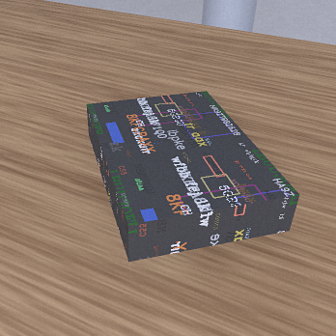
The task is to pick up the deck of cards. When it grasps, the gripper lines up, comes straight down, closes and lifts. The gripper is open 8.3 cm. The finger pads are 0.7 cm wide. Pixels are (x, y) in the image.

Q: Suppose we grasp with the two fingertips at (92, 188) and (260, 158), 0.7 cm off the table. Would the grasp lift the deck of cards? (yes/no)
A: yes
